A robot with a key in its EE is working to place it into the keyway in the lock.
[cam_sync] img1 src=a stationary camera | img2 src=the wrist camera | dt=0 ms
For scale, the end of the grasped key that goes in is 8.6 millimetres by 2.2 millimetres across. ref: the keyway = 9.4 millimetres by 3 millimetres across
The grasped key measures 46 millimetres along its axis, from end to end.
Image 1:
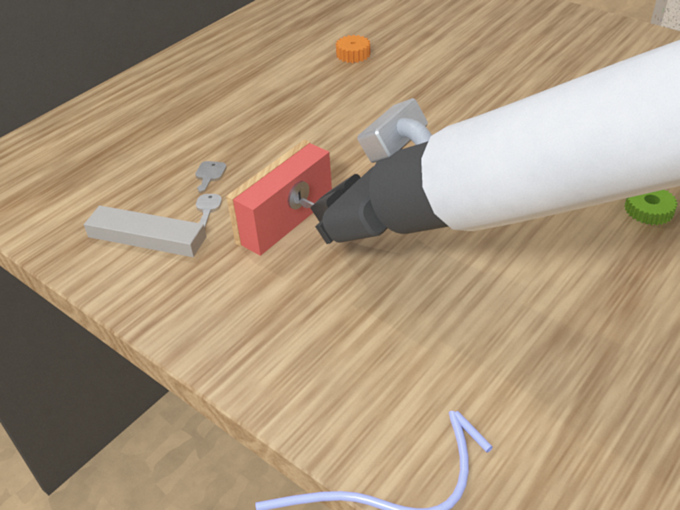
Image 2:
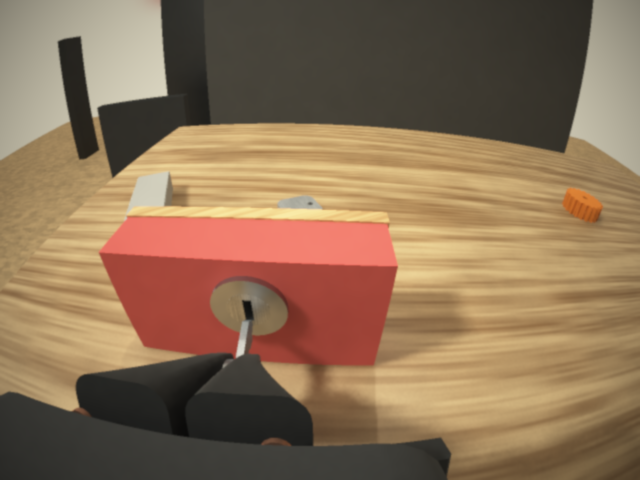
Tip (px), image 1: (300, 201)
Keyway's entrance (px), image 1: (299, 195)
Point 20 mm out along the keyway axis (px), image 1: (317, 204)
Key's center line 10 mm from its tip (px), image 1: (309, 205)
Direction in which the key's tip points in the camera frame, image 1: [-0.81, -0.42, 0.42]
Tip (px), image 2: (249, 322)
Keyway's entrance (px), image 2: (248, 310)
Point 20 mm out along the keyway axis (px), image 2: (235, 361)
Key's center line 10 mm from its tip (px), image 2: (245, 347)
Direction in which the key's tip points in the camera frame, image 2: [-0.01, -0.62, 0.79]
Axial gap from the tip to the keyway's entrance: 0.3 mm
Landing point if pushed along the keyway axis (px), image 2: (249, 321)
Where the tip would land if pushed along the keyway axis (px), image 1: (299, 200)
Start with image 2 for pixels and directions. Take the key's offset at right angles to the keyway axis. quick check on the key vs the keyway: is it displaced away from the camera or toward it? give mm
away from the camera, 5.5 mm
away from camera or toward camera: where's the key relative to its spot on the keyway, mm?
away from camera, 5.5 mm
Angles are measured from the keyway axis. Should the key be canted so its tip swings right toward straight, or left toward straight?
Right
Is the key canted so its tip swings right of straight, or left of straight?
Left
